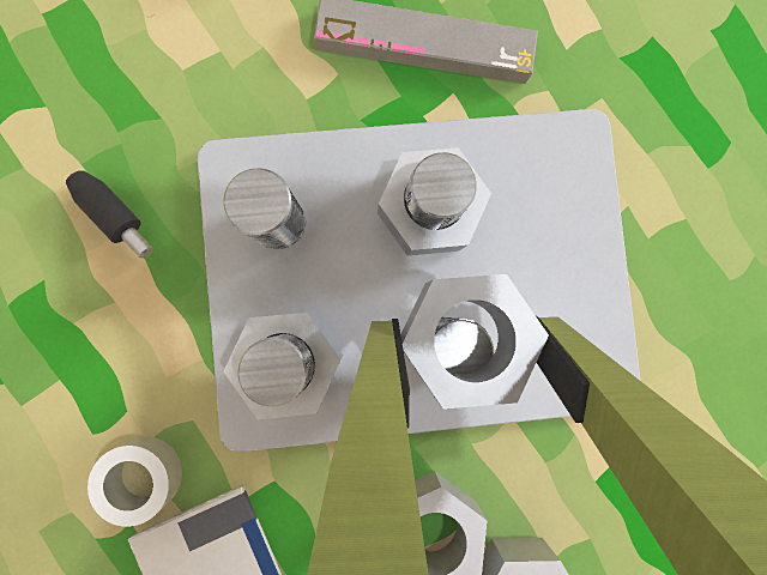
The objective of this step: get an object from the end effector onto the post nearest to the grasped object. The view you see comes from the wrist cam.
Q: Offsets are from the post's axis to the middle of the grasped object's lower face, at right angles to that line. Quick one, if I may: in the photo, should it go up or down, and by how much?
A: Down, 5 mm
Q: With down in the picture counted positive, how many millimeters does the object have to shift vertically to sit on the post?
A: 5 mm
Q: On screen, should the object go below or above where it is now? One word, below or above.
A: below
